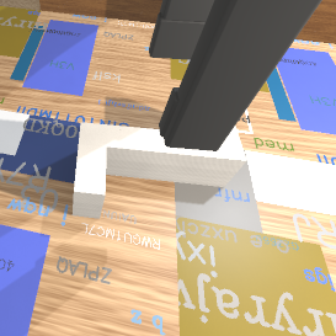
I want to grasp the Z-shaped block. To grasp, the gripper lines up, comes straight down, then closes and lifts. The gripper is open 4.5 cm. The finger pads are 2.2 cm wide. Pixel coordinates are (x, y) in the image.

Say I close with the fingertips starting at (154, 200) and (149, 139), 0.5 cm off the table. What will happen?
It's held firmly, and lifts cleanly.
